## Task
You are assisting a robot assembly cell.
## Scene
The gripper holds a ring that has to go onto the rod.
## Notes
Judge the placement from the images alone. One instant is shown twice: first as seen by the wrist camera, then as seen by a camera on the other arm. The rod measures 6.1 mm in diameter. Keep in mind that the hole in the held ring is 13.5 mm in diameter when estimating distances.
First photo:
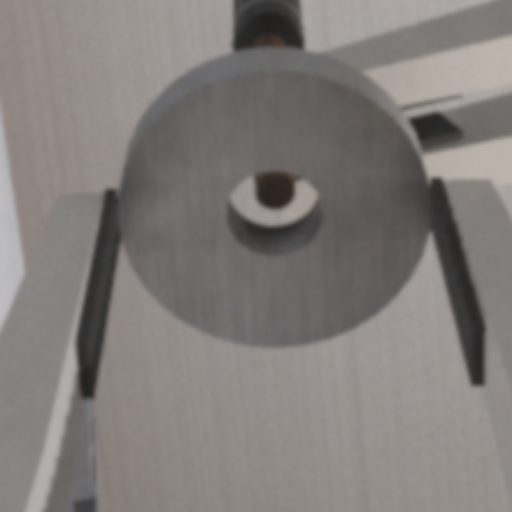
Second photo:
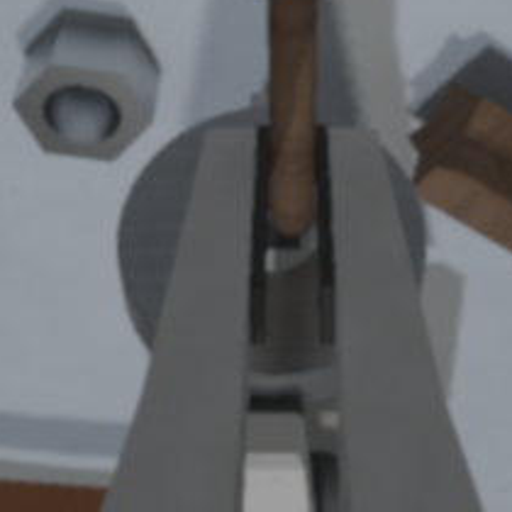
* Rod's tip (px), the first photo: (275, 194)
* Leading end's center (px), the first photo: (273, 184)
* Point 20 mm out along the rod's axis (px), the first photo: (278, 274)
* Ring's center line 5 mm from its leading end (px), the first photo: (274, 203)
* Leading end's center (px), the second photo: (272, 228)
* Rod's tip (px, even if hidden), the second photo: (292, 220)
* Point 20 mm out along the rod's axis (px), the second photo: (292, 299)
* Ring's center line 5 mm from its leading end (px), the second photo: (272, 248)
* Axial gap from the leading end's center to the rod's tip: 0.21 cm
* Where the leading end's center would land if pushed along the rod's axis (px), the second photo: (271, 219)
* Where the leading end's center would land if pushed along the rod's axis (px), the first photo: (273, 177)
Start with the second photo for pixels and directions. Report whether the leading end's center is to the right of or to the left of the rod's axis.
Left
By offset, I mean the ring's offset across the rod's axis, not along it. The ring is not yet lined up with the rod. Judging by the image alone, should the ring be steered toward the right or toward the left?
Toward the right
